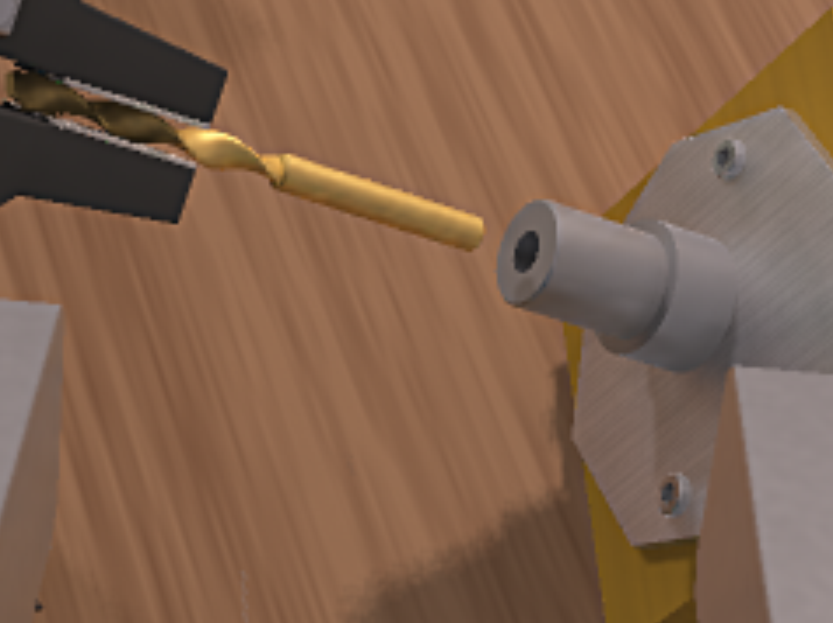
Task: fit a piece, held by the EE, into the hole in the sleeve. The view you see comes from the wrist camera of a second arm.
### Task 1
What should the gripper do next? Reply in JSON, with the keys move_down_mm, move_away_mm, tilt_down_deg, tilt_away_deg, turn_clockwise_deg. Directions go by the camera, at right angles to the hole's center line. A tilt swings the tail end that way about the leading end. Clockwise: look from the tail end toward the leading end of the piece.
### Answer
{"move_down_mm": 0.1, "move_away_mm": 0.0, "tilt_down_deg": 0, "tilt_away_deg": 0, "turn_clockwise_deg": 0}
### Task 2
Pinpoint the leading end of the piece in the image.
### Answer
[476, 235]
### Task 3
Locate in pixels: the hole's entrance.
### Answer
[526, 251]
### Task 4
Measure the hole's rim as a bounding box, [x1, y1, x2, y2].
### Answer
[513, 230, 539, 273]
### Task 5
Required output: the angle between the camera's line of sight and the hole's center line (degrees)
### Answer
59
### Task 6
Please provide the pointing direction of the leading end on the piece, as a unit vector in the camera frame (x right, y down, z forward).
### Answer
[0.82, 0.30, 0.48]
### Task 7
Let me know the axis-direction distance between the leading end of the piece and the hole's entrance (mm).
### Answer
7.5
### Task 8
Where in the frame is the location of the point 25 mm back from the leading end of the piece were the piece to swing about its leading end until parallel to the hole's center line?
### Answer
[300, 179]
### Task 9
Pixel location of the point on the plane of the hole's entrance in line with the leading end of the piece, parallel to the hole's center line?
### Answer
[526, 251]
